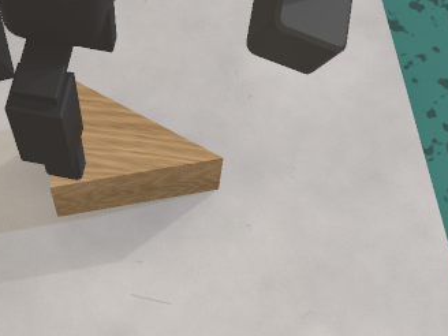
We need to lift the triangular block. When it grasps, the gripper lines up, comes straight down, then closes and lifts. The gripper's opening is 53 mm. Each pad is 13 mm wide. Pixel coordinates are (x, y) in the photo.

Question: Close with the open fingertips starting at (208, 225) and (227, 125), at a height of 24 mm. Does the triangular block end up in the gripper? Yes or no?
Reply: Yes
